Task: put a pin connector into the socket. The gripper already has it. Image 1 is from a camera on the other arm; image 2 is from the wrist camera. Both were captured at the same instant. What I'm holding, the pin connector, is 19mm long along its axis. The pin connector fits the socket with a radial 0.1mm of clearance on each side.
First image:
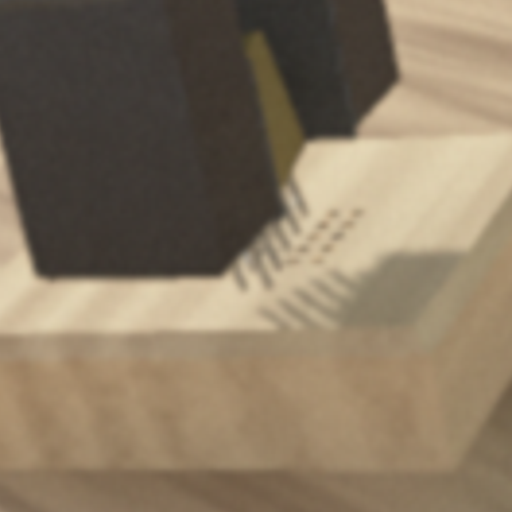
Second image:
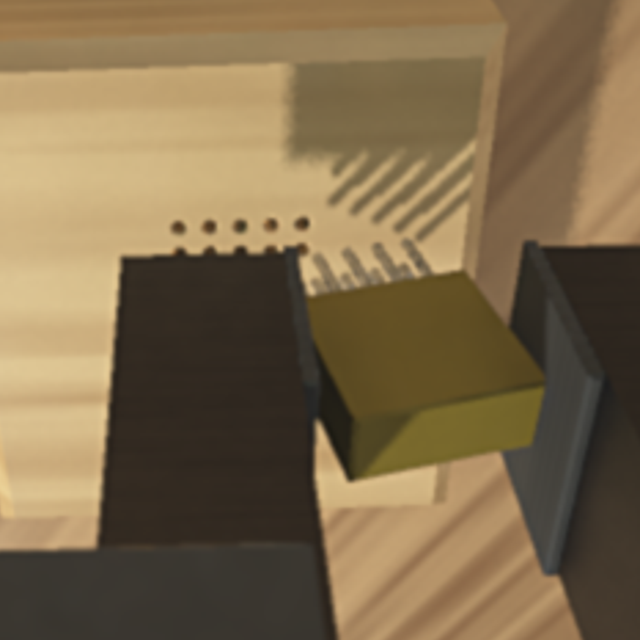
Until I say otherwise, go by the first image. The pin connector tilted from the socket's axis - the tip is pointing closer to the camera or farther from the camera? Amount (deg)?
11° farther
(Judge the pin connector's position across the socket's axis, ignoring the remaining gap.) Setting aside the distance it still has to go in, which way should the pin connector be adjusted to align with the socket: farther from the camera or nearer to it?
Farther
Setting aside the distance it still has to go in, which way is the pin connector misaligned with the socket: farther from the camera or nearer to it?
Nearer
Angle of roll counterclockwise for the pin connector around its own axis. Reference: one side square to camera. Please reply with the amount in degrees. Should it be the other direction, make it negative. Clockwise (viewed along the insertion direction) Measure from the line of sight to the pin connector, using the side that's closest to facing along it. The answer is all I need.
-33
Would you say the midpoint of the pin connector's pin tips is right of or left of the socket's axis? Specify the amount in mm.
5 mm left
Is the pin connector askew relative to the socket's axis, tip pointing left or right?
Right
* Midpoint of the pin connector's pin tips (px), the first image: x=275, y=251
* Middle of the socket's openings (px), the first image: x=325, y=236
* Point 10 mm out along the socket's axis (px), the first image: x=304, y=138
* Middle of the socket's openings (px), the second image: x=241, y=239
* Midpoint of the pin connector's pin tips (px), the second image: x=345, y=264
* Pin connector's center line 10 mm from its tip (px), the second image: x=394, y=344
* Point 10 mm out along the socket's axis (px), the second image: x=247, y=312
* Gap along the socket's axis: 3 mm
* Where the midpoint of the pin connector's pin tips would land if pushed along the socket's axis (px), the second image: x=342, y=247
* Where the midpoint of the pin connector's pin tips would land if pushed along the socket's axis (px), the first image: x=281, y=277
